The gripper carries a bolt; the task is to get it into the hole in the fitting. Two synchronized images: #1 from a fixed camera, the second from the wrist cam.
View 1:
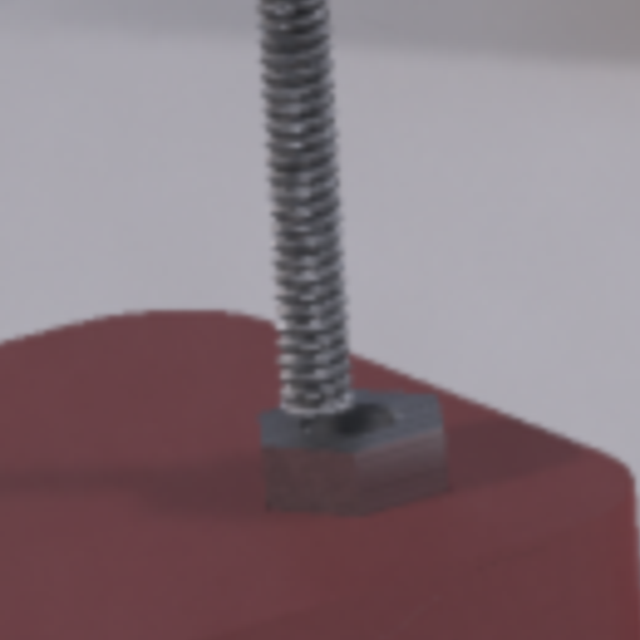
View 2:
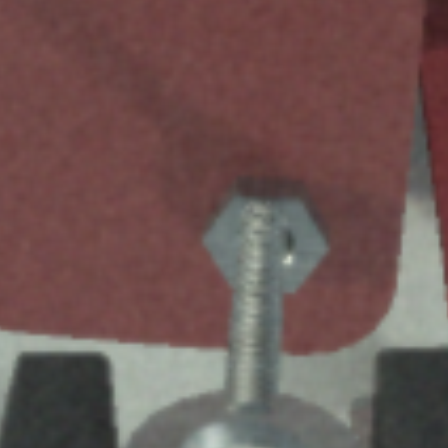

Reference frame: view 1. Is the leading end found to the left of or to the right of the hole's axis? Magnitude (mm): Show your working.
Leading end at [317, 406], hole at [350, 420]
Gap along the axis ≈ 0.2 mm
Pushed straight in, it lands at [317, 409]
Its miss has a component of 31.6 px to the left
Scale that way ≈ 14.89 px/mm
Offset = 31.6 / 14.89 = 2.1 mm
Final answer: 2.1 mm left

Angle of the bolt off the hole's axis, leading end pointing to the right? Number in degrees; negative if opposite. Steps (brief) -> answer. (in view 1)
Leading end at [317, 406]
20 mm back along its center line: [300, 120]
If it were straight, that would be at [290, 121]
The difference has a component of 9.8 px to the right
At about 15.05 px/mm, that's 9.8 / 15.05 = 0.7 mm
Its back end leans asin(0.7 / 20) = 2° that way, so its leading end points to the left
Final answer: -2

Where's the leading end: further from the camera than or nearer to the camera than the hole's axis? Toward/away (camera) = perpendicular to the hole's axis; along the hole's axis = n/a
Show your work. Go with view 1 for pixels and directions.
View 1: leading end at [317, 406], hole at [350, 420]
View 2: leading end at [263, 217], hole at [265, 245]
Let g be the gap along the axis, d the offset away from view 1's camera, and s the offset to the right in view 1
s ≈ -2.1 mm
In view 1 it looks 1.2 mm out along the axis: 0.95 g + 0.31 d = 1.2
In view 2 it looks -3.0 mm out along the axis: 0.52 g - 0.76 d + 0.39 s = -3.0
Solving: g = 0.3 mm, d = 3.1 mm
Final answer: further
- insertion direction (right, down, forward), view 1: [0.08, 0.96, 0.26]
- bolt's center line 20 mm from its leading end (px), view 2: [256, 324]
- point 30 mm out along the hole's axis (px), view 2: [246, 413]
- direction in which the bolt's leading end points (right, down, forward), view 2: [0.02, -0.38, 0.93]
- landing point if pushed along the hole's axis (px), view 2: [264, 216]
